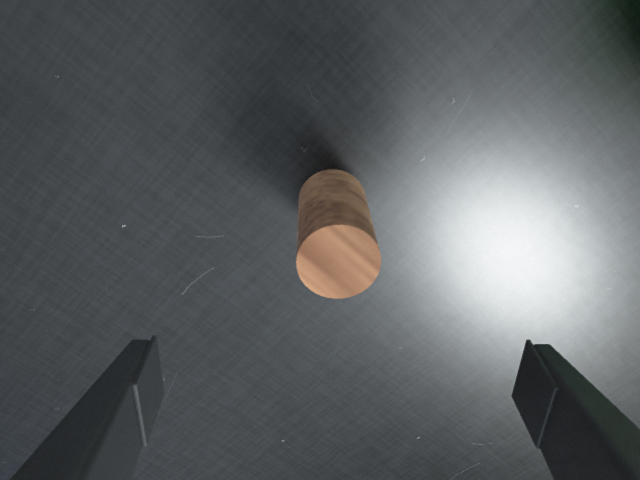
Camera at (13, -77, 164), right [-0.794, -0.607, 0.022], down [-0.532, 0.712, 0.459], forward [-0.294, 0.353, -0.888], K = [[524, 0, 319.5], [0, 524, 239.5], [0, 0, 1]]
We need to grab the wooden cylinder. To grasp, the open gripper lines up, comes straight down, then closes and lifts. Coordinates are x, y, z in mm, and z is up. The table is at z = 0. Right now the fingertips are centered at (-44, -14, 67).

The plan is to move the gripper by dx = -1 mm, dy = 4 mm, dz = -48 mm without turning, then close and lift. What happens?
A finger catches its edge, and pushes it aside.
